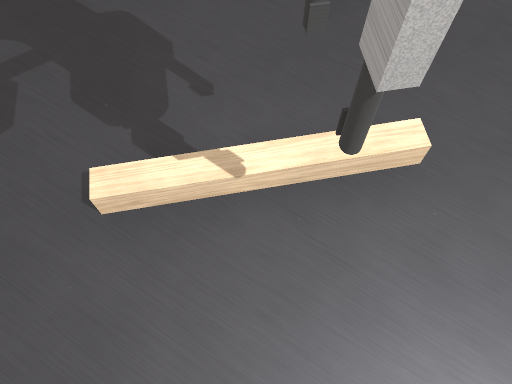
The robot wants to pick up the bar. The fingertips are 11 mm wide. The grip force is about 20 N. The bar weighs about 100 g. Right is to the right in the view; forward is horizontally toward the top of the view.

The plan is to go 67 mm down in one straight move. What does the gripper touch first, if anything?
Nothing
